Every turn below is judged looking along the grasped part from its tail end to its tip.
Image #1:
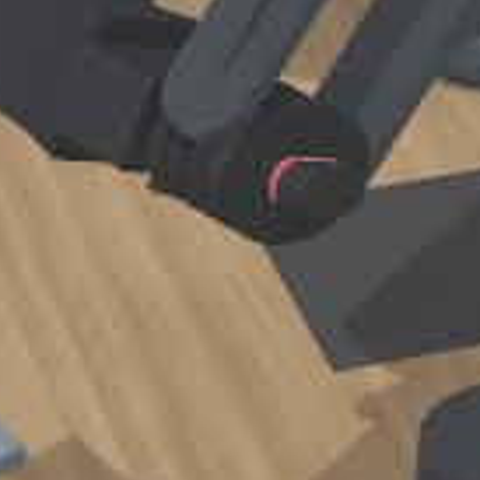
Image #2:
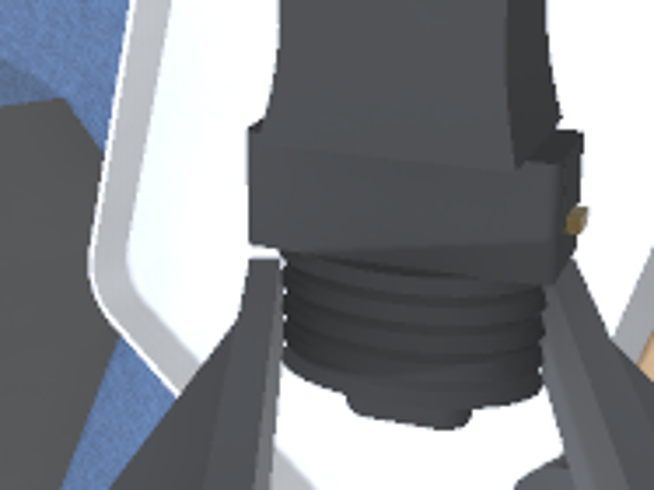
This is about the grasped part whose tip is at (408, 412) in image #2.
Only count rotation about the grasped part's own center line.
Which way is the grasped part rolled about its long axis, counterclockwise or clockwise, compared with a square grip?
Clockwise

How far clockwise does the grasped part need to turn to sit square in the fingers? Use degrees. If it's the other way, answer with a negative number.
-21
